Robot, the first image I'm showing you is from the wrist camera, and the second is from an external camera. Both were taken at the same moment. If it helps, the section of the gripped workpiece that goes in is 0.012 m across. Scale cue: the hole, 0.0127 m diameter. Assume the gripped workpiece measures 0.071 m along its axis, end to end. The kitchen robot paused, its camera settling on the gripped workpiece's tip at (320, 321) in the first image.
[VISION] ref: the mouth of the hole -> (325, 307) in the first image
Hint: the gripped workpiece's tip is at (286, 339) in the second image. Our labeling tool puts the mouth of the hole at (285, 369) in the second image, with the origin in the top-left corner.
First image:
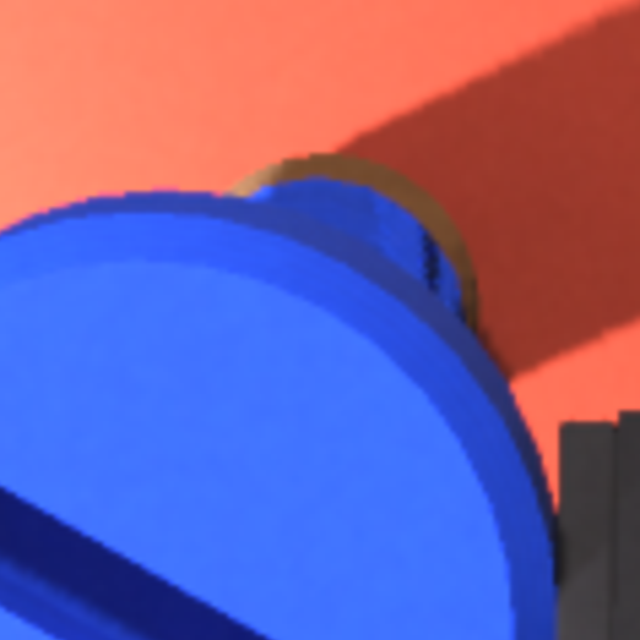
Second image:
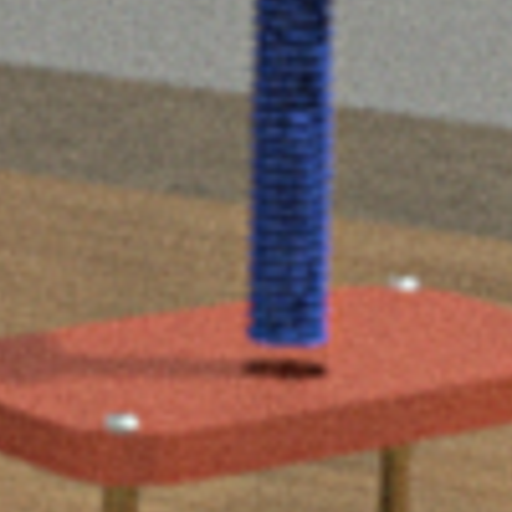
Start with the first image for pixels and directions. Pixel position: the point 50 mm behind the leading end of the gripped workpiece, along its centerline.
(210, 513)
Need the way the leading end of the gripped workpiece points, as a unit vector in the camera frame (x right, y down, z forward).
[0.12, -0.09, 0.99]
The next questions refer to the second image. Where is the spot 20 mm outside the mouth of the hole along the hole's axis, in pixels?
(289, 226)
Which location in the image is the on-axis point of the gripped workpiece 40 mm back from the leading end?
(292, 46)
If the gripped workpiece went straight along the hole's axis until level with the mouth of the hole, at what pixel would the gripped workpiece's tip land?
(285, 369)
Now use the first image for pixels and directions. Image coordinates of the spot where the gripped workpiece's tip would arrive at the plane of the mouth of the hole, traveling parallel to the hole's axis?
(327, 308)
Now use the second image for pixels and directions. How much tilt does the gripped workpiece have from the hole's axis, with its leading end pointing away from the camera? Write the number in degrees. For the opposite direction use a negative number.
0
